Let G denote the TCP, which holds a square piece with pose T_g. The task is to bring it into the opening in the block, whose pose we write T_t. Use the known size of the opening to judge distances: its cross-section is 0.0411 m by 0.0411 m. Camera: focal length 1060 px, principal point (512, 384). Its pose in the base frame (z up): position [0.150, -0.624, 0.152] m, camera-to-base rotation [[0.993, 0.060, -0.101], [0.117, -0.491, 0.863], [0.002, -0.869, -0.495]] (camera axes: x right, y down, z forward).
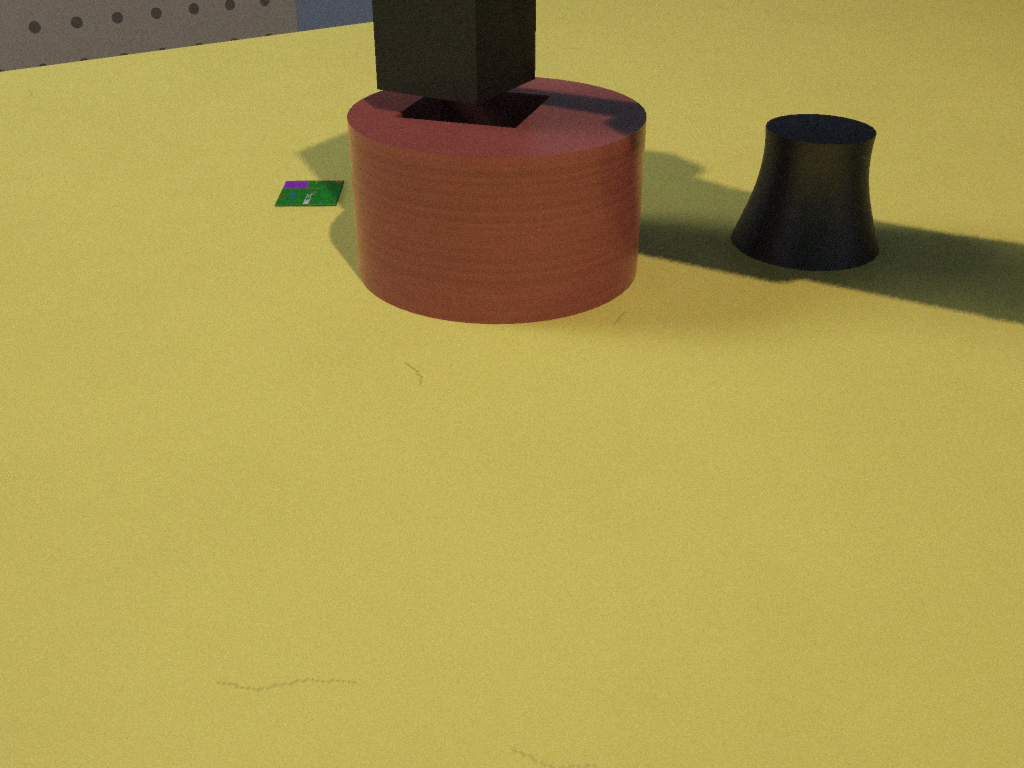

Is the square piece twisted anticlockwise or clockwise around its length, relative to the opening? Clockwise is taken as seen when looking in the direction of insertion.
clockwise
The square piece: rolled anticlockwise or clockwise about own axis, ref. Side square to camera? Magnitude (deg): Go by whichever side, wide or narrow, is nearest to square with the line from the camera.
clockwise, 32°
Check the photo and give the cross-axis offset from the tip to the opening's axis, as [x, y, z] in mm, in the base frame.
[5.6, 1.4, 0.0]
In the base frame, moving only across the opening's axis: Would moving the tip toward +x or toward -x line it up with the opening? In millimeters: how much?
+x, 6 mm
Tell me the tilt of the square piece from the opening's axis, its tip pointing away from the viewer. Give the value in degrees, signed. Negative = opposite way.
0
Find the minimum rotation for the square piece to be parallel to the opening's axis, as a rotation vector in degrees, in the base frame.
[0, 0, 0]
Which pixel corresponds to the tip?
(457, 84)
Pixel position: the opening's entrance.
(474, 105)
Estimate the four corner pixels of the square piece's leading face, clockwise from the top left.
(377, 89), (440, 65), (535, 78), (476, 104)
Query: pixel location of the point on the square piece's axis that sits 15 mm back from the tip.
(456, 38)
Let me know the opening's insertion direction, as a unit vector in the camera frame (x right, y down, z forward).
[0.00, 0.87, 0.49]
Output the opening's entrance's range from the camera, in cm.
37.5 cm
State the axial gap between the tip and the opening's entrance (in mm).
8 mm
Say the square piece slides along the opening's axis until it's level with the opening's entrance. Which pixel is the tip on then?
(458, 106)
